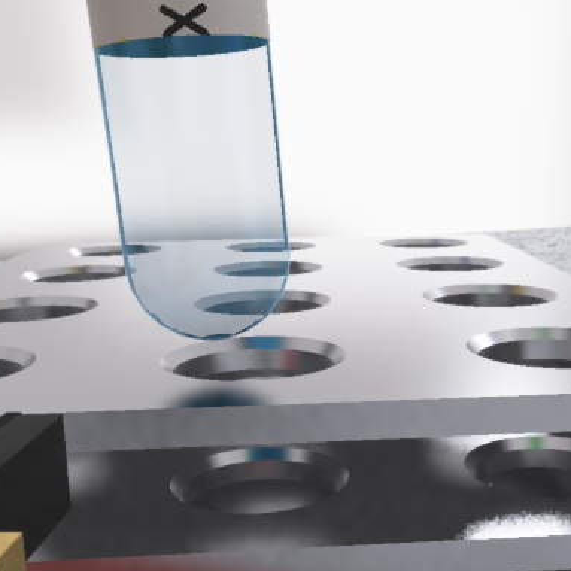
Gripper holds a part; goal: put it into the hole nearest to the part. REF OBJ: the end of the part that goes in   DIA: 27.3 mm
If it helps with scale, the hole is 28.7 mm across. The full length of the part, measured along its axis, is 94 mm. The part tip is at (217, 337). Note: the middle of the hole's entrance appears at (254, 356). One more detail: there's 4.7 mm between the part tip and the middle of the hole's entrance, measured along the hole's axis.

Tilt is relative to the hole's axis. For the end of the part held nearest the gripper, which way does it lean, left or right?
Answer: left
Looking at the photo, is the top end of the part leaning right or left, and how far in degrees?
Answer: Left, 3.1°
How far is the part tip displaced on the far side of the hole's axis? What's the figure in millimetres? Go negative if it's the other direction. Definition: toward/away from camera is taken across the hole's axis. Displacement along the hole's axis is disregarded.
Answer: -4
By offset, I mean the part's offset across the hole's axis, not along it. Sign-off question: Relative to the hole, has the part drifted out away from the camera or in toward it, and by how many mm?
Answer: In toward the camera, 4 mm
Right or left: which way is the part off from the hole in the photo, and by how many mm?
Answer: Left, 6 mm
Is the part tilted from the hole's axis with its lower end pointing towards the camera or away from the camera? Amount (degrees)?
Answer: 1.2° towards
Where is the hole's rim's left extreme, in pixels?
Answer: (172, 360)
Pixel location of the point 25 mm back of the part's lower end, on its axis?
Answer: (199, 187)
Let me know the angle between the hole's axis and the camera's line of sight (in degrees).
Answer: 76.3
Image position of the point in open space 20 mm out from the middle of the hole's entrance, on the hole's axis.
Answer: (248, 242)
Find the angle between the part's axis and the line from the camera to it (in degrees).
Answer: 78.9
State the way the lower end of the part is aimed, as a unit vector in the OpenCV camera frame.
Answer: [0.07, 0.96, 0.26]
